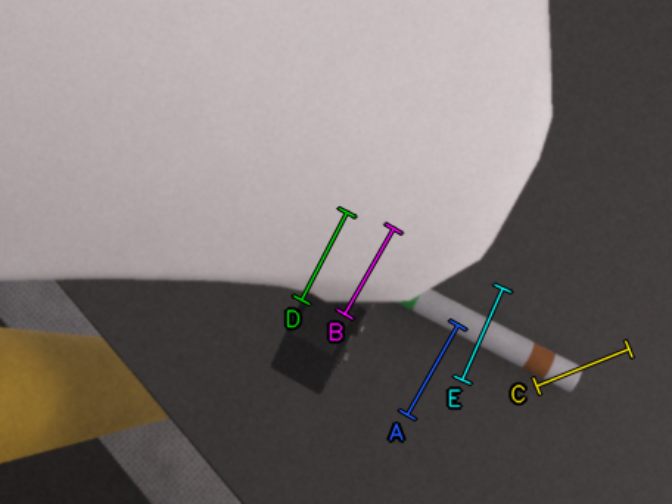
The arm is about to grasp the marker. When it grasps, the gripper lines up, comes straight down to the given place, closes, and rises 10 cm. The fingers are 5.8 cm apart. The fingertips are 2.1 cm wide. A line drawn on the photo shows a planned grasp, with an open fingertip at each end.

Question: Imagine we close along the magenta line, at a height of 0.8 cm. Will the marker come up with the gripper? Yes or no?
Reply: Yes
